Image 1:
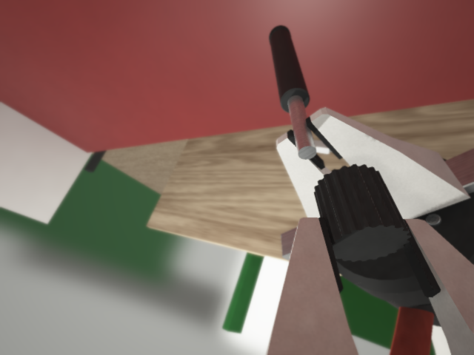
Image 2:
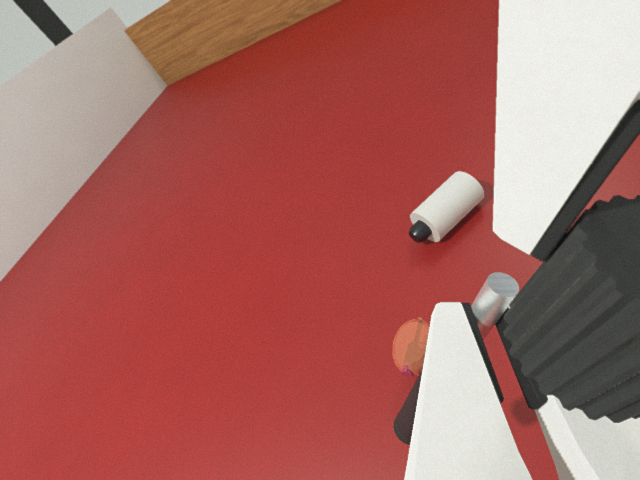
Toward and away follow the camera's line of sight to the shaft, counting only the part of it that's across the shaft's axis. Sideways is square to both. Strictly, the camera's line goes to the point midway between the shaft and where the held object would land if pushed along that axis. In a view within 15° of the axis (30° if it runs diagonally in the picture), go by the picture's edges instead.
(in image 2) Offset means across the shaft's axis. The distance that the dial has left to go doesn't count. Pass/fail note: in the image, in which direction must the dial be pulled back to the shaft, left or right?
Left

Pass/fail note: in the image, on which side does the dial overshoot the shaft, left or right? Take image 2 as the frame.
Right

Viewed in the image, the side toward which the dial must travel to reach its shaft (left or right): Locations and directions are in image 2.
Left

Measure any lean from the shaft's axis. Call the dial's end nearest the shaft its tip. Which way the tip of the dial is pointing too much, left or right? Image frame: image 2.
It points too much to the left.

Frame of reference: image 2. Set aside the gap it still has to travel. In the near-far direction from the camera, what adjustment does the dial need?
Move it farther from the camera.

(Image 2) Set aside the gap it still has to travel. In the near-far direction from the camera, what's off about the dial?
It's too near the camera.
